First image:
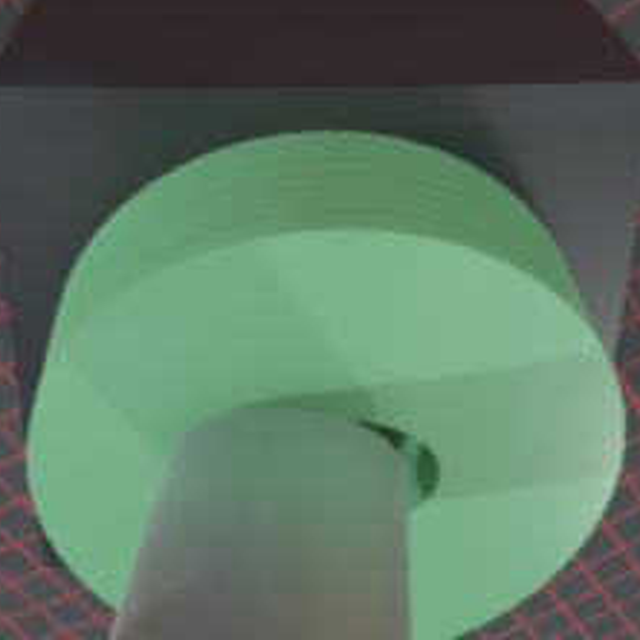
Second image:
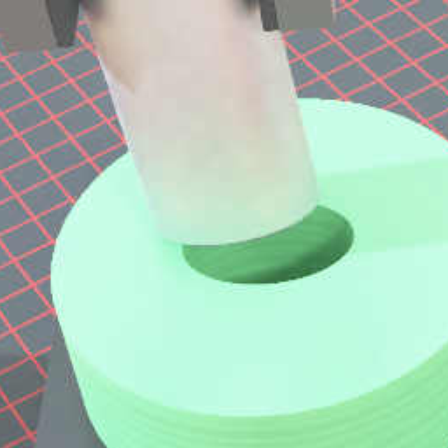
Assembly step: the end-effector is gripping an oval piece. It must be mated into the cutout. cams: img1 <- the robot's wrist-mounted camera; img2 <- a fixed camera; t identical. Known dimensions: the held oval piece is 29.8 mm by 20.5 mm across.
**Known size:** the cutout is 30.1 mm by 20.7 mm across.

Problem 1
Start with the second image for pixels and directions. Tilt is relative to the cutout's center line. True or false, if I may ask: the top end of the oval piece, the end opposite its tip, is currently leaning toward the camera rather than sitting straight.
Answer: False
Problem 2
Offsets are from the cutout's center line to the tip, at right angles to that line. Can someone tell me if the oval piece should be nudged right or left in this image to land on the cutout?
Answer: It should be nudged right.
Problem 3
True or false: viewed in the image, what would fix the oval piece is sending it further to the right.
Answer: True
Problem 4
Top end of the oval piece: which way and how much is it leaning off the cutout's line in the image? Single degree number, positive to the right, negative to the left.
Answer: -5°
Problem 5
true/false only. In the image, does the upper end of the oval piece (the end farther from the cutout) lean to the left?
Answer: true
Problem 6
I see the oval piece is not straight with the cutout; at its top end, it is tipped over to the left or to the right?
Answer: It is tipped to the left.
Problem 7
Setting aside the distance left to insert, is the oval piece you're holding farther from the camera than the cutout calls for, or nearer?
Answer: Farther
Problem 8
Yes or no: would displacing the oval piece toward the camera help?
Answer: Yes
